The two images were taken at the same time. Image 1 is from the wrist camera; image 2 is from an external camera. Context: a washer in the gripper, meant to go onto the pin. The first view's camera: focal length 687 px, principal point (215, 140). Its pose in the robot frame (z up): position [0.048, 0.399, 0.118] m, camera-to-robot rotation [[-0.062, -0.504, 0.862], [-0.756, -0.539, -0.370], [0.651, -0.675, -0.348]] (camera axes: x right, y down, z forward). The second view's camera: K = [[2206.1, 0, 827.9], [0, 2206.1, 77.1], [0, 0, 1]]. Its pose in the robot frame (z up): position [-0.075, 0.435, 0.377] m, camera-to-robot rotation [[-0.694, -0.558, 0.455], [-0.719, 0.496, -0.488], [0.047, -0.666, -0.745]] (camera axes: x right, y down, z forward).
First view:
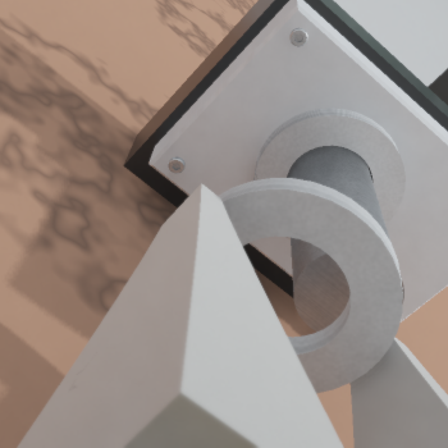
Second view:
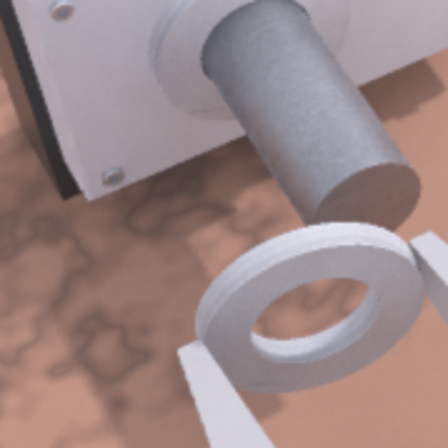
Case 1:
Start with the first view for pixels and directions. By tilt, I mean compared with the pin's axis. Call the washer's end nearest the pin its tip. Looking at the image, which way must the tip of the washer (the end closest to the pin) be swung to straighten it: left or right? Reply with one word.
left
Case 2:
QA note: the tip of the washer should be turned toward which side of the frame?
Left
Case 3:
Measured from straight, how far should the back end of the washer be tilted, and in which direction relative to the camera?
6°, away from the camera
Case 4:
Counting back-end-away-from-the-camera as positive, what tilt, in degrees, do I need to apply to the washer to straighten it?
6 degrees
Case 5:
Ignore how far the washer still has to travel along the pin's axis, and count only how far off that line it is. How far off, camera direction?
13 mm too close to the camera.
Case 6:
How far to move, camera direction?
13 mm away from the camera.
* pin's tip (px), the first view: (348, 295)
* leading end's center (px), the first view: (285, 281)
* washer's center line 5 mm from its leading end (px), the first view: (282, 296)
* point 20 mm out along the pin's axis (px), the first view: (361, 369)
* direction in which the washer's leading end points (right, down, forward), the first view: [0.19, -0.31, 0.93]
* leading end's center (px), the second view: (307, 297)
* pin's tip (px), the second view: (367, 208)
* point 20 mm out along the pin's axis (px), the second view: (419, 286)
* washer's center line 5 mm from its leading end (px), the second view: (315, 320)
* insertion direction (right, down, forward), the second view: [-0.56, -0.64, 0.53]
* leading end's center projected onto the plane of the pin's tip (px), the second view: (276, 248)
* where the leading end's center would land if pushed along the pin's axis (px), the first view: (284, 242)
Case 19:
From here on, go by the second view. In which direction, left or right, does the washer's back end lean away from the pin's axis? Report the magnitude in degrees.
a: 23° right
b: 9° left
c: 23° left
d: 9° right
b
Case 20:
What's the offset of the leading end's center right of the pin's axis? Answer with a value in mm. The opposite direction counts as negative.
-17
